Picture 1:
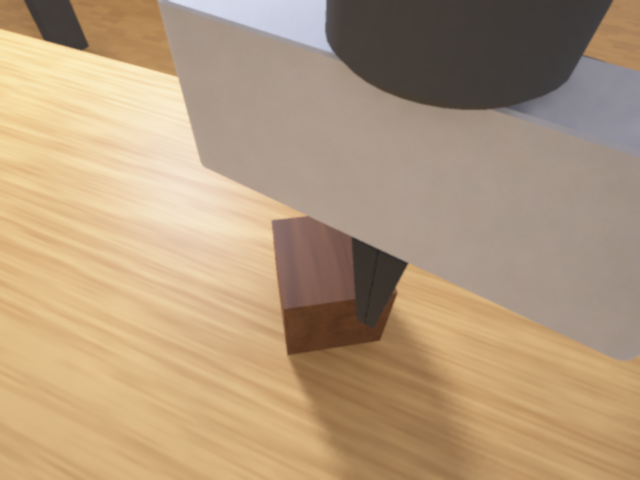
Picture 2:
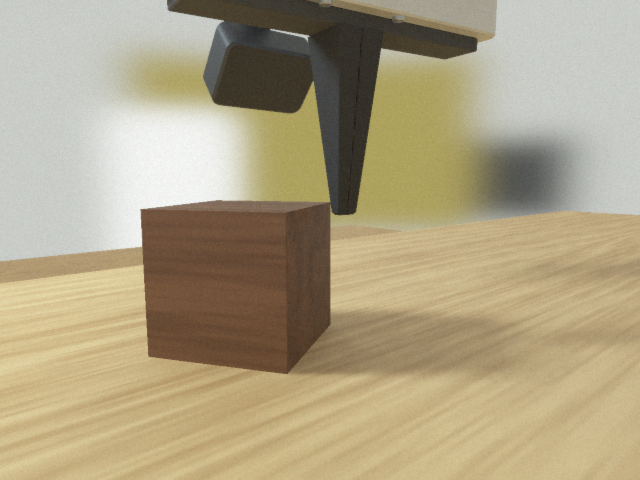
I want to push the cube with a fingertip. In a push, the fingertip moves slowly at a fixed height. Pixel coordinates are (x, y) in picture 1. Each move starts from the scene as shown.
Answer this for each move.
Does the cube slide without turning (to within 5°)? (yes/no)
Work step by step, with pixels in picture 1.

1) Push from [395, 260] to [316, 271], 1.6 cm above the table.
Center of mass: [327, 282]
Looking along the push, its line passes 1.7 cm right of the center of mass.
Pushing on the right turns it counterclockwise.
Answer: no

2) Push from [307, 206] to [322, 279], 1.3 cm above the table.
Center of mass: [327, 282]
The line of the push goes through the center of mass.
That leaves almost no lever to turn it.
Answer: yes

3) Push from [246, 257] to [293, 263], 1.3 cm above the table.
Center of mass: [327, 282]
Looking along the push, its line passes 2.1 cm left of the center of mass.
Pushing on the left turns it clockwise.
Answer: no

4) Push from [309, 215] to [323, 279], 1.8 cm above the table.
Center of mass: [327, 282]
The line of the push goes through the center of mass.
That leaves almost no lever to turn it.
Answer: yes

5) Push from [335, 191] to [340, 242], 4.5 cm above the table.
Center of mass: [327, 282]
Looking along the push, its line passes 0.8 cm left of the center of mass.
Pushing on the left turns it clockwise.
Answer: no

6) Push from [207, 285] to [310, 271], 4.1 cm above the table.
Center of mass: [327, 282]
Looking along the push, its line passes 0.2 cm left of the center of mass.
That leaves almost no lever to turn it.
Answer: yes
